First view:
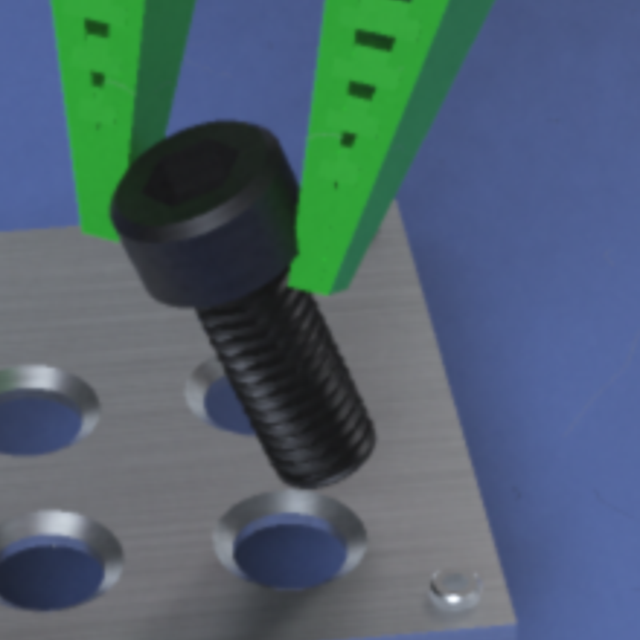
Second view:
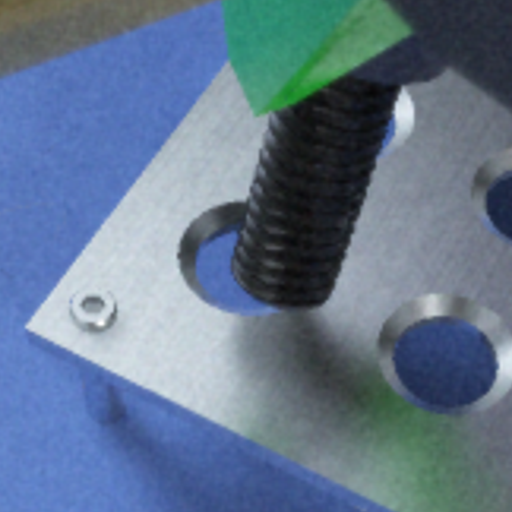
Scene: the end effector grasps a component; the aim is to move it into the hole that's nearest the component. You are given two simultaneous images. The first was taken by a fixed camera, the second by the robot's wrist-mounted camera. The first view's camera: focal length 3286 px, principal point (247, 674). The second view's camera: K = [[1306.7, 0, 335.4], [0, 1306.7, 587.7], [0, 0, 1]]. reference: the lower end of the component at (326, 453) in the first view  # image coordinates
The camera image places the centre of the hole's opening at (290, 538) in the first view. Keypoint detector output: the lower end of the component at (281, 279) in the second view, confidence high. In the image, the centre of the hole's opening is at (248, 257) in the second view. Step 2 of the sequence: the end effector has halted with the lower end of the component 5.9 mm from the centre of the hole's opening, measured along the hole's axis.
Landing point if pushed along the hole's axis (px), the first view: (326, 495)
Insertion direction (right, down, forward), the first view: [0.01, 0.73, 0.68]
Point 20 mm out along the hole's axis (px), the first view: (290, 390)
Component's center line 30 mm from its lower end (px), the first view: (223, 240)
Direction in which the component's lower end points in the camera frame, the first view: [0.36, 0.68, 0.64]
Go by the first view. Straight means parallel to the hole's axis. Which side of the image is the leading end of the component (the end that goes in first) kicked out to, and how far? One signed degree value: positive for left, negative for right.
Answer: -20.7°
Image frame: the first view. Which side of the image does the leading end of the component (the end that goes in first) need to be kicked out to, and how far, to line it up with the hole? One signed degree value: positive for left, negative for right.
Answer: 20.7°
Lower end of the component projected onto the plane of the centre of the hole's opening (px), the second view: (278, 311)
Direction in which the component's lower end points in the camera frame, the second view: [-0.27, 0.64, 0.72]
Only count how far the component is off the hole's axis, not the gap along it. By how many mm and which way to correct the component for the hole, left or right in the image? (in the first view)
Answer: 3.9 mm left
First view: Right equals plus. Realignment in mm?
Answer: -3.9 mm
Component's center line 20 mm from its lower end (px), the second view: (330, 117)
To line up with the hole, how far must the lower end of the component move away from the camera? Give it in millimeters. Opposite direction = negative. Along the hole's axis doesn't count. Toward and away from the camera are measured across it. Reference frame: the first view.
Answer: -7.2
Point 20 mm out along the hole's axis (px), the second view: (254, 134)
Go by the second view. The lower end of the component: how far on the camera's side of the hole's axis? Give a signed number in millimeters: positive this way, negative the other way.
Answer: +7.2
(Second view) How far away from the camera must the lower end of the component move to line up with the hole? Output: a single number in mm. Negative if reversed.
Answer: +7.2
